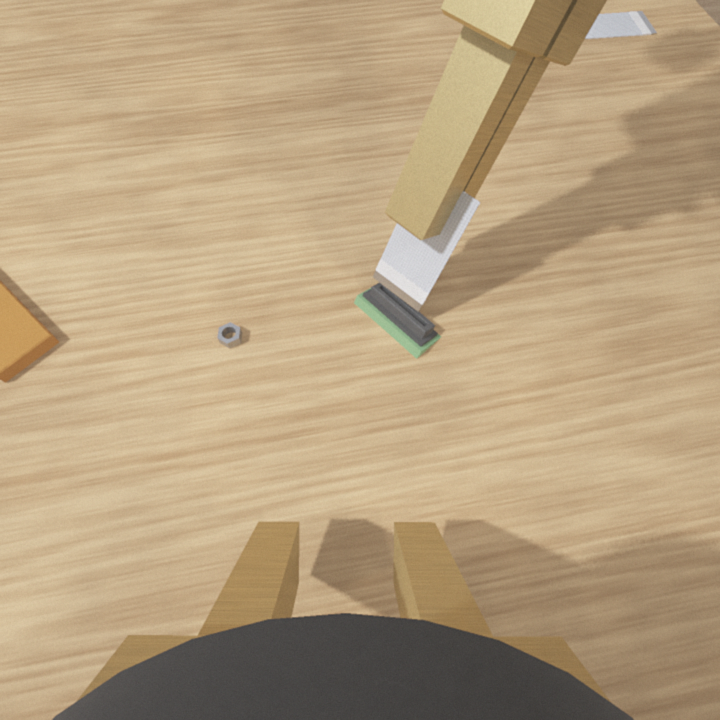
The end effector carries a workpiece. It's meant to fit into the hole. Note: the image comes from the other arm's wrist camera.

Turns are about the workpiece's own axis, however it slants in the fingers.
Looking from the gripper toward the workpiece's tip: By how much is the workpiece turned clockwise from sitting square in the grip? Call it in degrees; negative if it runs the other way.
-4
